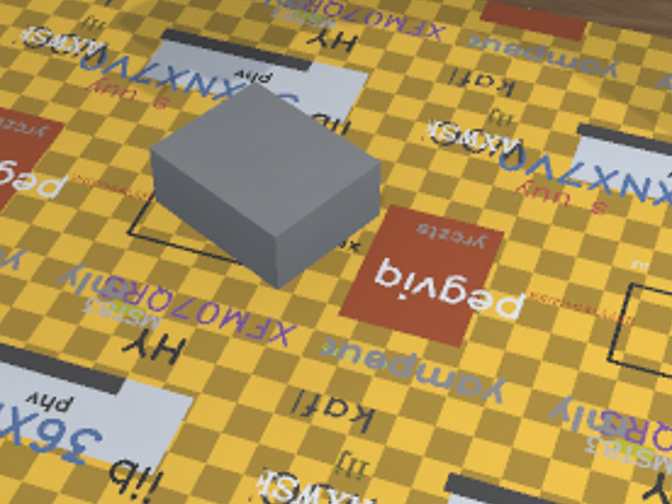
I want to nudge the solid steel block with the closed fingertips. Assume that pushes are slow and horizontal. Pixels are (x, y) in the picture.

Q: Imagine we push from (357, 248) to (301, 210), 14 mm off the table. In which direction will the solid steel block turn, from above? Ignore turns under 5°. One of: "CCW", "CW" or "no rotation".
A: no rotation
